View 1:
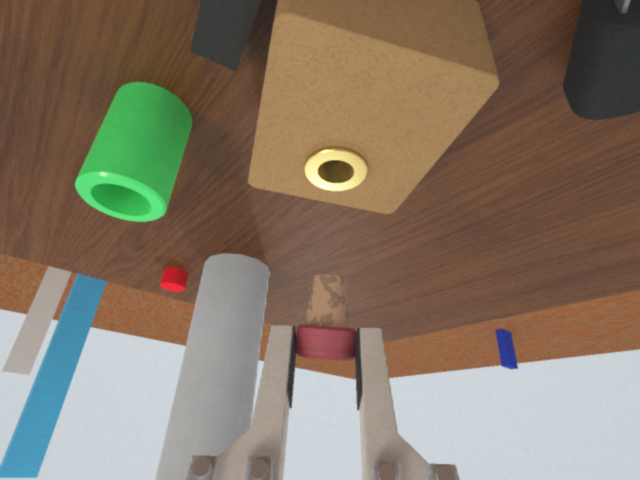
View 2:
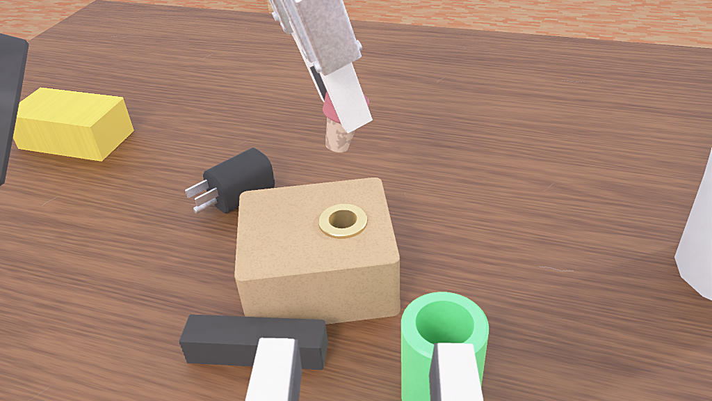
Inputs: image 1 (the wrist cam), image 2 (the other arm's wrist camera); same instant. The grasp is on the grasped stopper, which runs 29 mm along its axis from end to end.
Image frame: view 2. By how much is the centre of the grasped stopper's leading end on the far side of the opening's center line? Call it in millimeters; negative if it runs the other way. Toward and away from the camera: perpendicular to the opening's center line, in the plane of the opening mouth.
0
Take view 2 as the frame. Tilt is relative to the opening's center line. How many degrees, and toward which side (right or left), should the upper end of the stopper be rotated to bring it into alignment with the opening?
15.7° to the left
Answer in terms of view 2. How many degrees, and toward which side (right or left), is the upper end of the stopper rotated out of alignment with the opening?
15.7° to the right
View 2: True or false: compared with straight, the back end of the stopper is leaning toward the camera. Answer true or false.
false
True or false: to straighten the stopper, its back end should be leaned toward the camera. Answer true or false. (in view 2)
true
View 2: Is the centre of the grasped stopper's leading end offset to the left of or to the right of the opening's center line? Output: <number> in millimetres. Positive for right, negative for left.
0
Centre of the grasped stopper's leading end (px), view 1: [330, 277]
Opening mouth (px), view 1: [335, 172]
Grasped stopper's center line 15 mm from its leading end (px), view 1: [327, 317]
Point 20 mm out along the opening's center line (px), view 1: [334, 210]
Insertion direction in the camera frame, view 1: [0.06, -0.87, 0.48]
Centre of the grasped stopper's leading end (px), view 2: [336, 146]
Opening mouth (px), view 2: [342, 218]
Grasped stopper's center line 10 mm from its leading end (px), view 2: [340, 129]
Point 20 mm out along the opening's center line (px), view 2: [340, 191]
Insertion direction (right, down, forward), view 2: [0.05, 0.77, 0.63]
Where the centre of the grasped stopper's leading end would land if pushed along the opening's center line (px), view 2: [342, 219]
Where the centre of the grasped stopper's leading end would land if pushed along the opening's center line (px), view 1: [335, 172]
